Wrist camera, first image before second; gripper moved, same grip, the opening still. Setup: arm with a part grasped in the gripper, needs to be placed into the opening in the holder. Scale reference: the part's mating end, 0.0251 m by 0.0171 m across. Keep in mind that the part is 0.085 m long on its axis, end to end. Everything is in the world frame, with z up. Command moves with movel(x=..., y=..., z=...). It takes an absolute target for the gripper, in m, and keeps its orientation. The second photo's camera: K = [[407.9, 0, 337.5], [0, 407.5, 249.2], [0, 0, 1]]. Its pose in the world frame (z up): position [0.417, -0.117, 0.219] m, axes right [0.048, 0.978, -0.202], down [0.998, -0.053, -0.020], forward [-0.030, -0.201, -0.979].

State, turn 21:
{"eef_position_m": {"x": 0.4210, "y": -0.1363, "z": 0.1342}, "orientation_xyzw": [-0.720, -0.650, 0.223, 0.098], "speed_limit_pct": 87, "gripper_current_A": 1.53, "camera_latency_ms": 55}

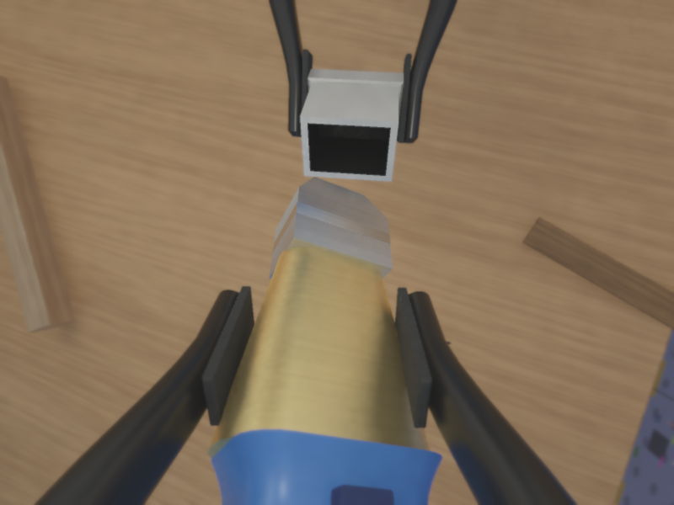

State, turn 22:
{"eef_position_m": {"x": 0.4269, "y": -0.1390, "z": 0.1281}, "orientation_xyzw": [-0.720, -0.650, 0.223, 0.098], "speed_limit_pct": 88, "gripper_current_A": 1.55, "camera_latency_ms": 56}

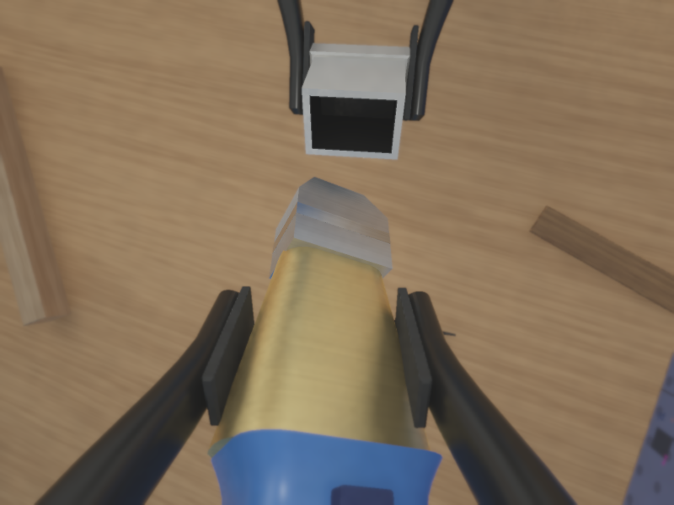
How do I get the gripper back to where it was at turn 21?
movel(x=0.4210, y=-0.1363, z=0.1342)
